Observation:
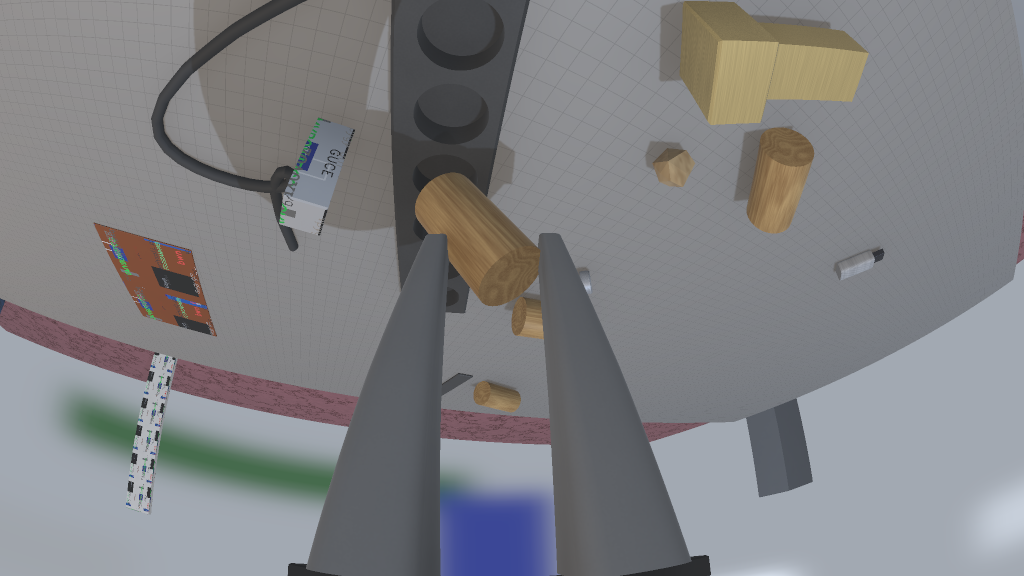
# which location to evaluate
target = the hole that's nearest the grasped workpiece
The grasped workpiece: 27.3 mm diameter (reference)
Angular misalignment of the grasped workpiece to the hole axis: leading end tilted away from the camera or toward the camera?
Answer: away
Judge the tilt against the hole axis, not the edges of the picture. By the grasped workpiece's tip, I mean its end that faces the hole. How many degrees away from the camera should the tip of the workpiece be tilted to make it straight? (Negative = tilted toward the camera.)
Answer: -13°
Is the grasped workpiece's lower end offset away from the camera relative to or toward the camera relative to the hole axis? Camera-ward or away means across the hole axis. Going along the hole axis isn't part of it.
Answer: away
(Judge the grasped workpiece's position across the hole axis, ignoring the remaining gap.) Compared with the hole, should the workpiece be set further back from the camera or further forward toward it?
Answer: Further forward
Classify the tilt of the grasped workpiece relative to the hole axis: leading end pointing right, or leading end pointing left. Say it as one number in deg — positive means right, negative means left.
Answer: -31
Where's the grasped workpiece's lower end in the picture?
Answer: x=444, y=201
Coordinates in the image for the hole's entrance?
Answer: x=445, y=179
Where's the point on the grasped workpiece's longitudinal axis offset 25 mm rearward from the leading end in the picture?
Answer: x=474, y=235
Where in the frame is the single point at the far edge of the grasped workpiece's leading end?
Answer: x=445, y=225
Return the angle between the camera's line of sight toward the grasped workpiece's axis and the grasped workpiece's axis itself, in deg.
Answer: 44 degrees
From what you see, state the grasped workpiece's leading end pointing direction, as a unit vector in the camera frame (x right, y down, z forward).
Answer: [-0.56, -0.65, 0.50]
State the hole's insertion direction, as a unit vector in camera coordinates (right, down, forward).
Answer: [-0.03, -0.86, 0.51]
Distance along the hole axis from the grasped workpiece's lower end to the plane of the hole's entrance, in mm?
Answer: 9.2 mm
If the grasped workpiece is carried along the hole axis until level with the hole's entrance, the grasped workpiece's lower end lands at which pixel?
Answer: x=446, y=185
